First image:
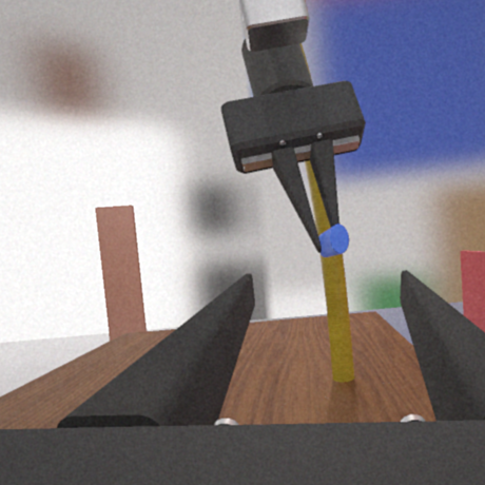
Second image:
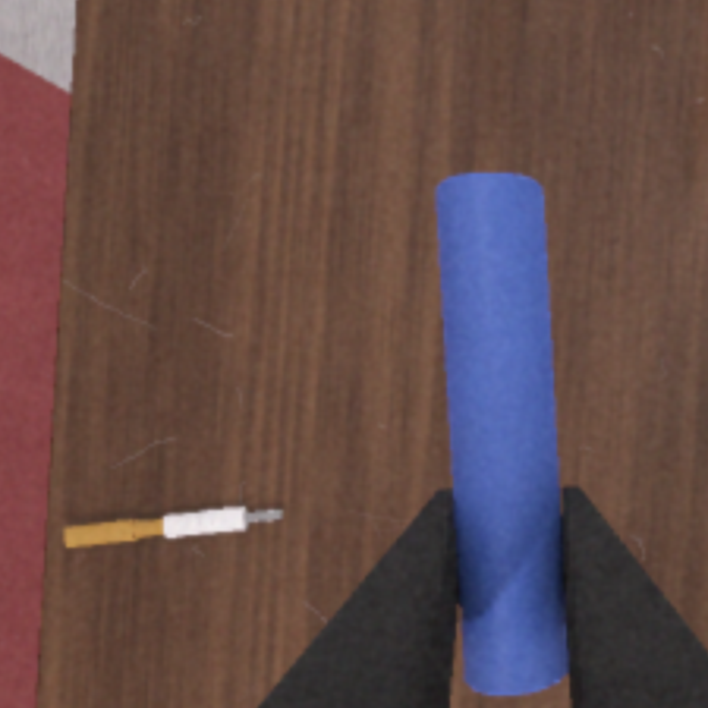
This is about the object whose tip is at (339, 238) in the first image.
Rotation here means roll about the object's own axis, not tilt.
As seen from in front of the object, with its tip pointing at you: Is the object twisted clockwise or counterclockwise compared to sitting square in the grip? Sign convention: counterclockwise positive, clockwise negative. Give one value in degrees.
-8.8

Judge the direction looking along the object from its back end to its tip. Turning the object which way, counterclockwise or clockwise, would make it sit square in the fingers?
Clockwise

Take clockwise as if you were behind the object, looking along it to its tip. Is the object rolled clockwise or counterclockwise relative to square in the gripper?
Counterclockwise

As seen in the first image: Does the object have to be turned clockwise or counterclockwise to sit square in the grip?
Counterclockwise
